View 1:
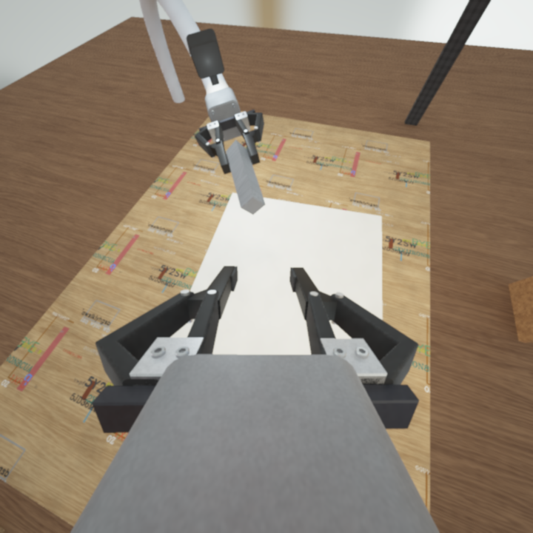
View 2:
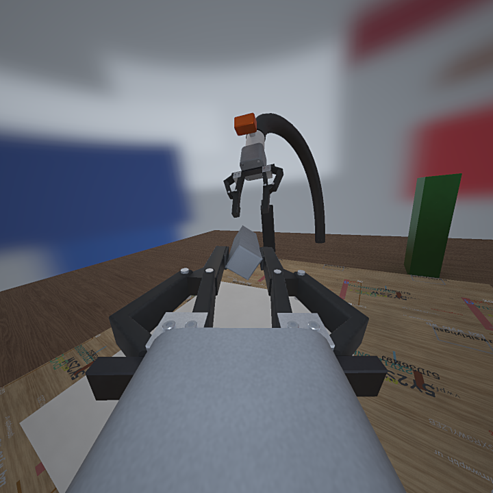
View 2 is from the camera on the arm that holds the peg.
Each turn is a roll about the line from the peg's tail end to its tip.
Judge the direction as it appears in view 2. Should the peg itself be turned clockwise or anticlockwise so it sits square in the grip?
anticlockwise
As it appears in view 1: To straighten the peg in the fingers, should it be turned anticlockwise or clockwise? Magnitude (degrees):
31° clockwise
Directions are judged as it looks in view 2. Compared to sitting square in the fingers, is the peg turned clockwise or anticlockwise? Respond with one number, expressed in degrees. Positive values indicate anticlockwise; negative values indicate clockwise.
-31
